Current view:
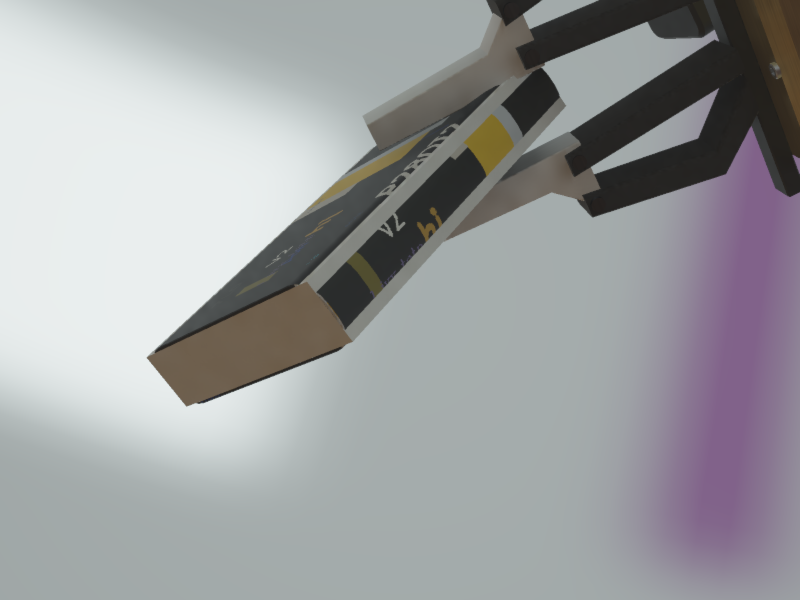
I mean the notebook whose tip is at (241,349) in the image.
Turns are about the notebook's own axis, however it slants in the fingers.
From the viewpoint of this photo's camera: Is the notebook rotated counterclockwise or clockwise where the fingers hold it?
Counterclockwise
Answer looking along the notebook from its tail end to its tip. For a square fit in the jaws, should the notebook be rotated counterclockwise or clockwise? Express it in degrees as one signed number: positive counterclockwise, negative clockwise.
12
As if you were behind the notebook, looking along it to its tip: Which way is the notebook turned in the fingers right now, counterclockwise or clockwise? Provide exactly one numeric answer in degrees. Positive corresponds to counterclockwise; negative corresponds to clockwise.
-12
